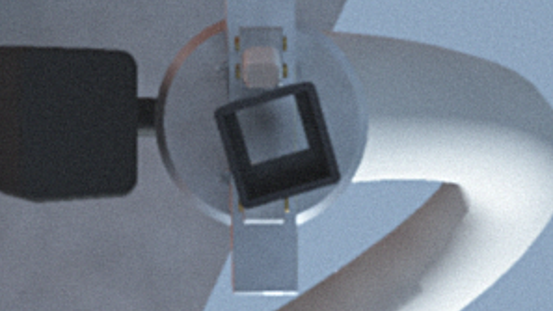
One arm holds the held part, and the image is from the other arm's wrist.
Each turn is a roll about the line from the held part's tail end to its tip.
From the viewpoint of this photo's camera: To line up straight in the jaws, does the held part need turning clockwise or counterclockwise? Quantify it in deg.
16 degrees clockwise
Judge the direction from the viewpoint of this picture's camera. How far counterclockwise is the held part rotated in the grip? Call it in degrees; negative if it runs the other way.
16
